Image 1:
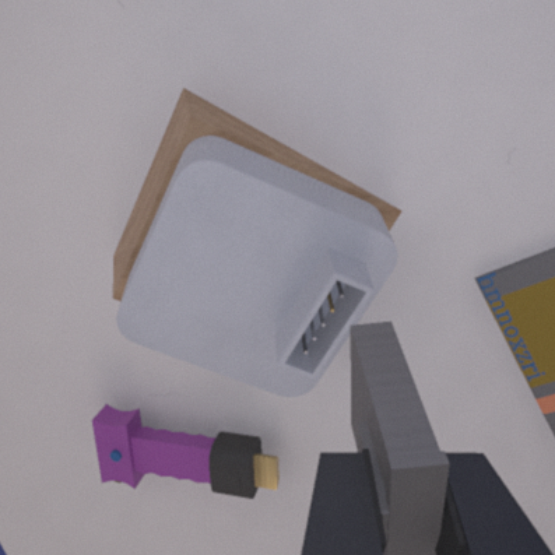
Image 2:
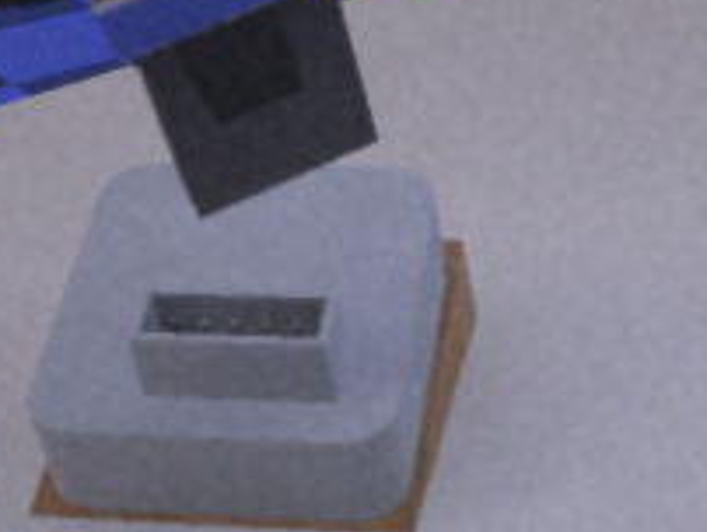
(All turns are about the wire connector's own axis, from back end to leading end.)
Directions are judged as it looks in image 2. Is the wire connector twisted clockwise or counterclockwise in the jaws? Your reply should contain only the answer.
Counterclockwise
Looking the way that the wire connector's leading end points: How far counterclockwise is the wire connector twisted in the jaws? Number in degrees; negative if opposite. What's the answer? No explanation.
5.9
